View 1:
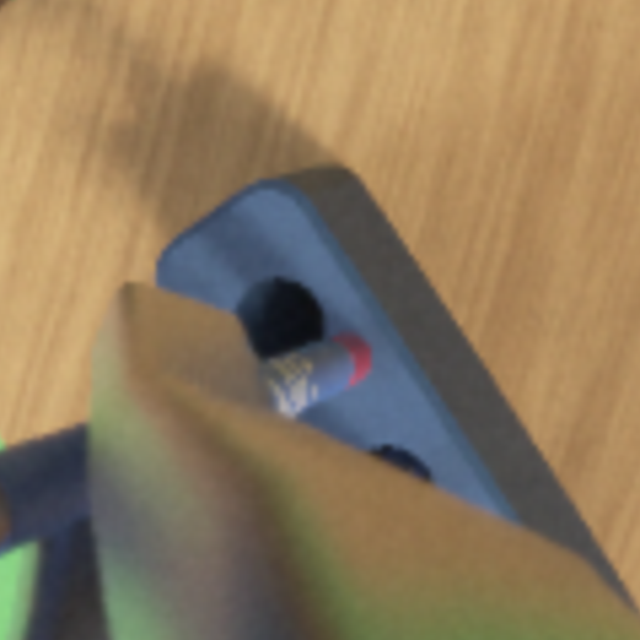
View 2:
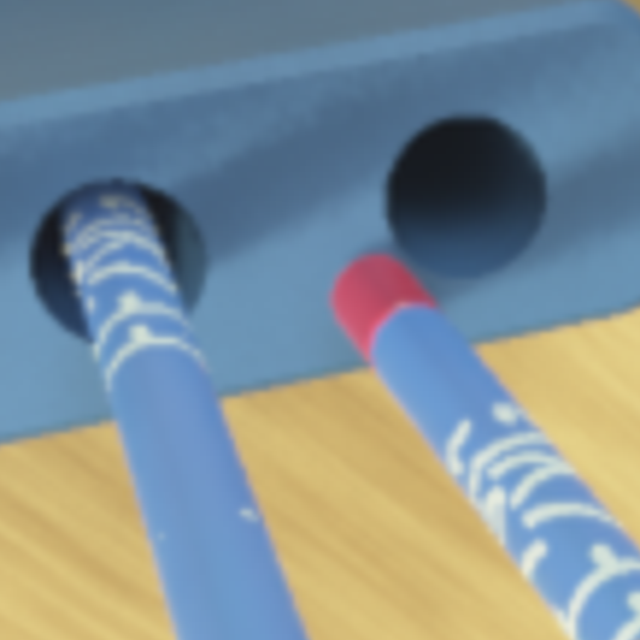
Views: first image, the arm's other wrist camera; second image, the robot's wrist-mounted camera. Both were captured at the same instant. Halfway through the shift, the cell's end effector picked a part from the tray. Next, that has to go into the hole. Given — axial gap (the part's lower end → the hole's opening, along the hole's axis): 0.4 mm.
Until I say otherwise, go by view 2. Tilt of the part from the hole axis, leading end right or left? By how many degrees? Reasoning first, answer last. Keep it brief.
Leading end at [370, 292]
50 mm back along its center line: [578, 557]
If it were straight, that would be at [518, 549]
The difference has a component of 60.3 px right
At about 14.42 px/mm, that's 60.3 / 14.42 = 4.2 mm
Its tail end leans asin(4.2 / 50) = 5° that way, so its leading end points left
=> left, 5 degrees
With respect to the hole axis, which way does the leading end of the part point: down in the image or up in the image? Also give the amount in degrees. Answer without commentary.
up, 2 degrees
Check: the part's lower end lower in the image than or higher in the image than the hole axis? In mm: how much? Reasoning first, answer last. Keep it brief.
Leading end at [370, 292], hole at [466, 198]
Gap along the axis ≈ 0.4 mm
Pushed straight in, it lands at [369, 290]
Its miss has a component of 80.6 px down in the image
Scale that way ≈ 11.46 px/mm
Offset = 80.6 / 11.46 = 7.0 mm
=> lower, 7.0 mm
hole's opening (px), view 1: [279, 326]
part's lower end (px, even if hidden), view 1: [349, 357]
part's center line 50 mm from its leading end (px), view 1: [246, 402]
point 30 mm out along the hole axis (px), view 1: [217, 364]
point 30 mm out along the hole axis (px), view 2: [561, 325]
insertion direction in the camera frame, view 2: [-0.33, -0.50, 0.80]
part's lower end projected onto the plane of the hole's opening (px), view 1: [349, 357]
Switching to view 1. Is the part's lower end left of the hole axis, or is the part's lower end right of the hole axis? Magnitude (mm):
right, 10.7 mm
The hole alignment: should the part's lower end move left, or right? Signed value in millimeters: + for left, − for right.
10.7
